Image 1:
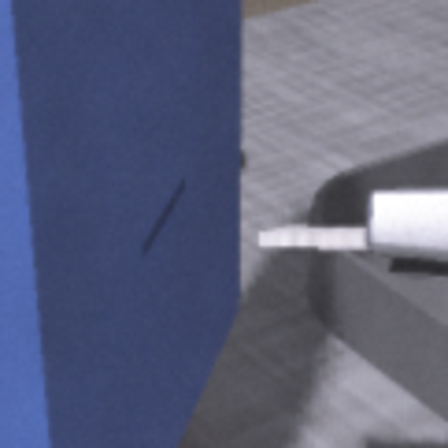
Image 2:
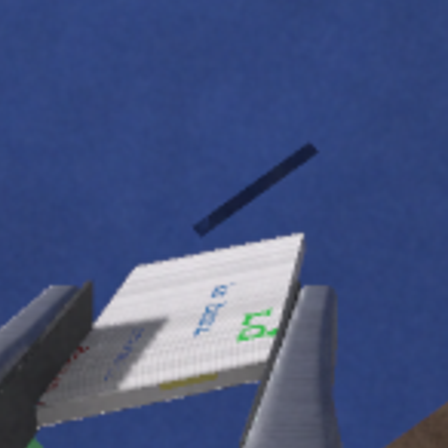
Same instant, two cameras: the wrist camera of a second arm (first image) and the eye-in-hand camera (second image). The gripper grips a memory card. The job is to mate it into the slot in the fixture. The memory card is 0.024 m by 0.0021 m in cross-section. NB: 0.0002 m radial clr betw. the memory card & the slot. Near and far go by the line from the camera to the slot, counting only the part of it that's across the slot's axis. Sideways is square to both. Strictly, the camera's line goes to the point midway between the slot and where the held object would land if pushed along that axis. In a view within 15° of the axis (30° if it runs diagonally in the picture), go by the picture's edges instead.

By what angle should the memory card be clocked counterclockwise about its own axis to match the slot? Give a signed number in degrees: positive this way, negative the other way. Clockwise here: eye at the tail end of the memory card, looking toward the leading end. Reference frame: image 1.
+26
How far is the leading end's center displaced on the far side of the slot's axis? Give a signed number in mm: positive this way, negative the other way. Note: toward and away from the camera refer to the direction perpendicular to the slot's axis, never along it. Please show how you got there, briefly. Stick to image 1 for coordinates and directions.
Image 1: leading end at (272, 236), slot at (164, 216)
Image 2: leading end at (221, 256), slot at (255, 189)
Let g be the gap along the axis, d the offset away from image 1's camera, and s the offset downward in image 1
s ≈ 0.9 mm
In image 1 it looks 17.1 mm out along the axis: 0.97 g + 0.25 d = 17.1
In image 2 it looks -1.4 mm across the axis (right is positive): 0.9 d + 0.44 s = -1.4
Solving: g = 18.1 mm, d = -2.0 mm
Final answer: -2.0
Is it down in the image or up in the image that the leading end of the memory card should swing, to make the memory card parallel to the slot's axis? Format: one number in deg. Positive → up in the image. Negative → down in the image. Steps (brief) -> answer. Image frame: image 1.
Leading end at (272, 236)
10 mm back along its center line: (334, 236)
If it were straight, that would be at (334, 244)
The difference has a component of 7.5 px up in the image
At about 6.45 px/mm, that's 7.5 / 6.45 = 1.2 mm
Its tail end leans asin(1.2 / 10) = 7° that way, so its leading end points down in the image
Final answer: +7
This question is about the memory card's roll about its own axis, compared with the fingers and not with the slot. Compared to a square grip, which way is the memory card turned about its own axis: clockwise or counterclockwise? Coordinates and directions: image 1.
counterclockwise
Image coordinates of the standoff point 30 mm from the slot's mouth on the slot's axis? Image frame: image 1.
(347, 240)
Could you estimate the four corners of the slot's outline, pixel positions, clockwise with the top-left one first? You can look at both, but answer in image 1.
(184, 176), (184, 189), (143, 259), (142, 245)
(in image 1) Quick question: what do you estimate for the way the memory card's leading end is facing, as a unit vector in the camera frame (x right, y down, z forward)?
[-0.99, -0.03, 0.14]
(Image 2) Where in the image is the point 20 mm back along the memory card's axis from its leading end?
(185, 330)
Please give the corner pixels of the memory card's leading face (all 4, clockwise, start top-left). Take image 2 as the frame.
(136, 266), (303, 232), (305, 247), (138, 281)
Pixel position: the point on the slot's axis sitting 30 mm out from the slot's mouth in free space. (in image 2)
(216, 298)
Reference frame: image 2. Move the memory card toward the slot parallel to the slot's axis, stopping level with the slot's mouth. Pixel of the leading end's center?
(244, 196)
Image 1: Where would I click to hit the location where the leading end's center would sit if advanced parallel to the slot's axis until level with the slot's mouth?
(161, 221)
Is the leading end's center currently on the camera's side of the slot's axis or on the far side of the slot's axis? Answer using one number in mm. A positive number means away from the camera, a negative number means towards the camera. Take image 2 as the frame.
+1.7
